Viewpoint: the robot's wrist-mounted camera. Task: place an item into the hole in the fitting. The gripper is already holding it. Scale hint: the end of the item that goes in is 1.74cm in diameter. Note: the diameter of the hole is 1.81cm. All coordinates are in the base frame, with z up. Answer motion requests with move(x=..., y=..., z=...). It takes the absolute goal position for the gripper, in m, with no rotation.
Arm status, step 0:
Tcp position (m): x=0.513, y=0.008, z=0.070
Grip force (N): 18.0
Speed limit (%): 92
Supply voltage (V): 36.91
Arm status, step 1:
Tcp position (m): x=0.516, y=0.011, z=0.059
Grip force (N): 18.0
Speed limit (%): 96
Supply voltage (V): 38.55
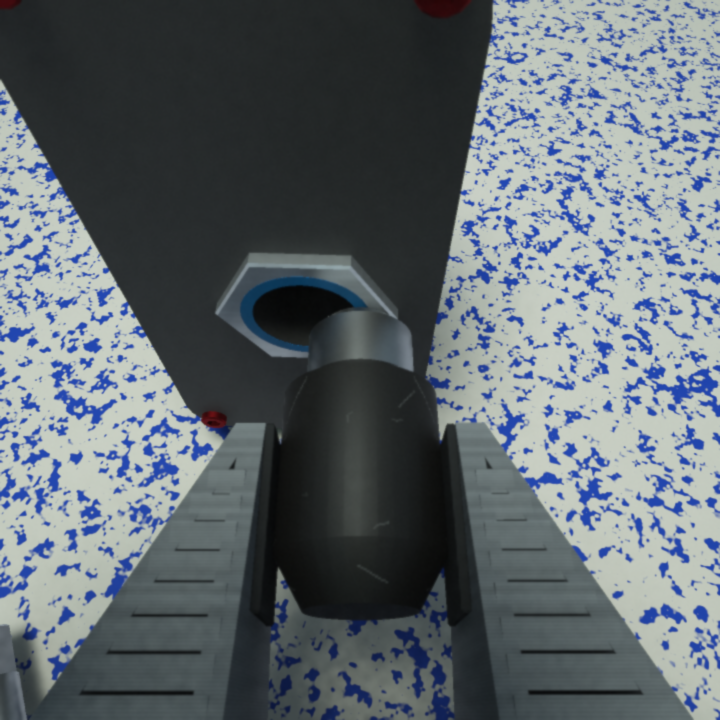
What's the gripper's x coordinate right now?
0.516
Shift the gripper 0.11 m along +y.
move(x=0.516, y=0.121, z=0.059)
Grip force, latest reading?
18.0 N
